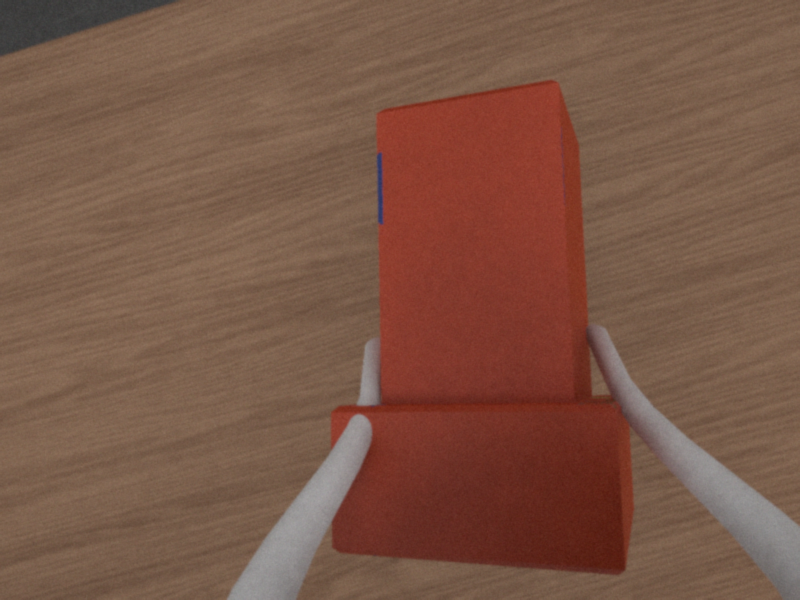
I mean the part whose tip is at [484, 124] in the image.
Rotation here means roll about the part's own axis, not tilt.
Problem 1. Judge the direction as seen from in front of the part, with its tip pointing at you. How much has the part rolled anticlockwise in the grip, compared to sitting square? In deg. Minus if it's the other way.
-17.5

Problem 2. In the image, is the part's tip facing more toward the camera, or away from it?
away

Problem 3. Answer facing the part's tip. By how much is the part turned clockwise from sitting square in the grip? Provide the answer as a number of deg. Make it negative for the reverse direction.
17.5
